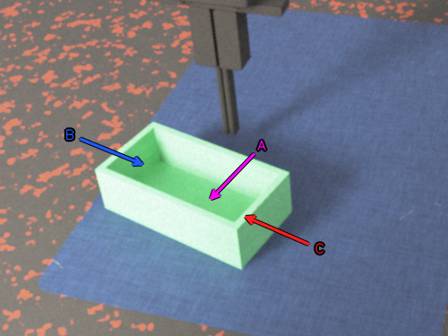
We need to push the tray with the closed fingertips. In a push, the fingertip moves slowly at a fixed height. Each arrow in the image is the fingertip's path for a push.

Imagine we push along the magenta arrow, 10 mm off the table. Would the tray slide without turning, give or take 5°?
No.
